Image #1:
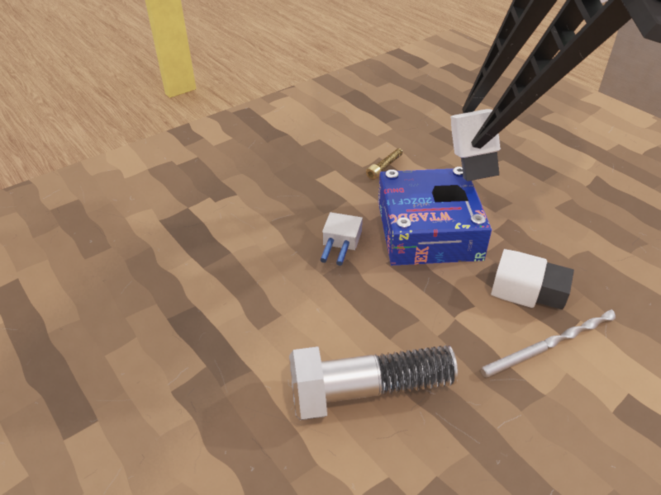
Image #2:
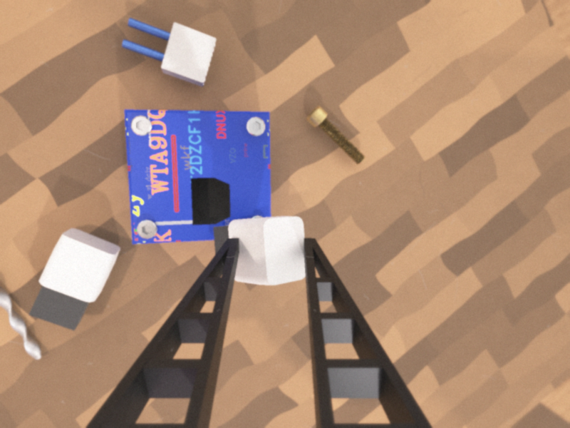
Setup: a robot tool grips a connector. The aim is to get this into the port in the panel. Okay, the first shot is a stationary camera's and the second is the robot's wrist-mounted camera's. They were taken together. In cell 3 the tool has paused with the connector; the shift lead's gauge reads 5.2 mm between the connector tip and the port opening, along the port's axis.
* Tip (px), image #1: (479, 176)
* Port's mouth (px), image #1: (448, 193)
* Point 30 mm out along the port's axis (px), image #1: (457, 142)
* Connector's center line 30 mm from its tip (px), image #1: (472, 116)
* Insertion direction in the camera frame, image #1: [0.00, 0.74, 0.67]
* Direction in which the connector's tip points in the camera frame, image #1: [0.18, 0.94, 0.27]
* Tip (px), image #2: (230, 248)
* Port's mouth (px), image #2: (211, 201)
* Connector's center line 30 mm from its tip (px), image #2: (282, 249)
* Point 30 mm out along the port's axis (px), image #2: (215, 211)
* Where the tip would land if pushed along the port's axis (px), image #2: (229, 245)
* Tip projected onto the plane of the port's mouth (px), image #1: (478, 184)

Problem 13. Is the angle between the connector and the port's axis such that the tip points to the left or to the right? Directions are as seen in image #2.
Left

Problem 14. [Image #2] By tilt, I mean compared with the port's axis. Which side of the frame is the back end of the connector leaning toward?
Right

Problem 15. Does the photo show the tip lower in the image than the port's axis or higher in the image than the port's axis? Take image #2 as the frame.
Lower

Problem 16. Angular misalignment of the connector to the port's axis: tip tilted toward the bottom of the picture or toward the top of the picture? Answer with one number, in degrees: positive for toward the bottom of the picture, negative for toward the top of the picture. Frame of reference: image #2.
9

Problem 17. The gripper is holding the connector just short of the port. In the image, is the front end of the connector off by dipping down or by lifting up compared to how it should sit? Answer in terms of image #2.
down

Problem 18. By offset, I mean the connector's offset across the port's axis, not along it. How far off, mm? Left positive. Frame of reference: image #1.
-13.6 mm

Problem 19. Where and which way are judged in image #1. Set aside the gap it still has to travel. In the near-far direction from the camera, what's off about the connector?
It's too far from the camera.

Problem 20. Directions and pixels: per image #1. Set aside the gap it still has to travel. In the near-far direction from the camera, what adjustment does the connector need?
Move it nearer the camera.
